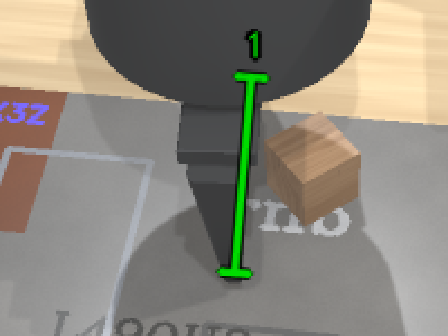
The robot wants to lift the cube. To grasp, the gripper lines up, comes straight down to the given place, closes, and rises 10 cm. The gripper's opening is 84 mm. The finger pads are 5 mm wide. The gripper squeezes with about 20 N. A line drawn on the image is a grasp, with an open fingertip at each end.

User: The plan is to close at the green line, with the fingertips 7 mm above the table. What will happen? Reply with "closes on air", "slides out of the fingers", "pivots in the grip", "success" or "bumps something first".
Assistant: closes on air
